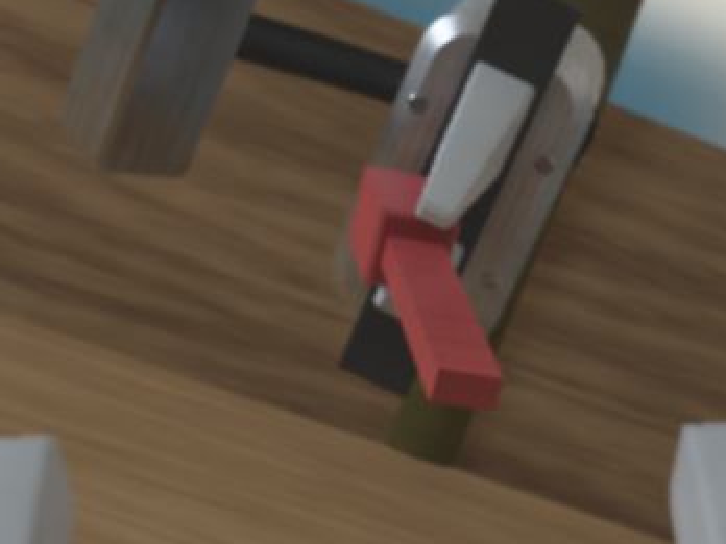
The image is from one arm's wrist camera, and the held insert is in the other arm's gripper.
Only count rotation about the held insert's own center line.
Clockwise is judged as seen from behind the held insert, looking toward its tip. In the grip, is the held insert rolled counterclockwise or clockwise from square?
clockwise
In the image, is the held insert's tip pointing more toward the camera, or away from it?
toward
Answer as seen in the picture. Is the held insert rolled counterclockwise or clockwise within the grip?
counterclockwise
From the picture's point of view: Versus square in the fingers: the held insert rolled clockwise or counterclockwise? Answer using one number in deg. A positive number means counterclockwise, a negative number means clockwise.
9
